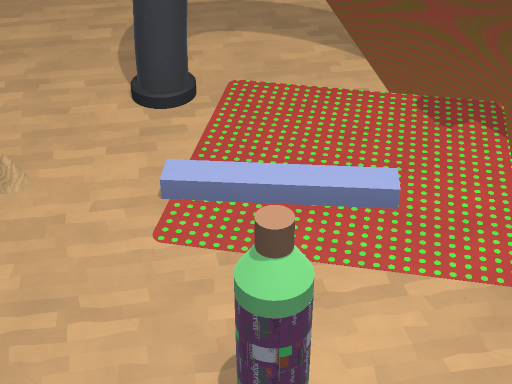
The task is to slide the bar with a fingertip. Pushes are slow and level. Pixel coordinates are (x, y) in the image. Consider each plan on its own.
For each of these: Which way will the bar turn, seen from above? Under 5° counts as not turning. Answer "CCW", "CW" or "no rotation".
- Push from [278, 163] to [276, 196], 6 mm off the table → CCW
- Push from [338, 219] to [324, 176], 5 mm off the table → CCW
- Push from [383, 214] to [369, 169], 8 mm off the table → CCW
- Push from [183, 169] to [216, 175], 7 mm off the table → no rotation
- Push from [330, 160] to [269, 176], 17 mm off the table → no rotation
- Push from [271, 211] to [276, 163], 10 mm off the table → CW
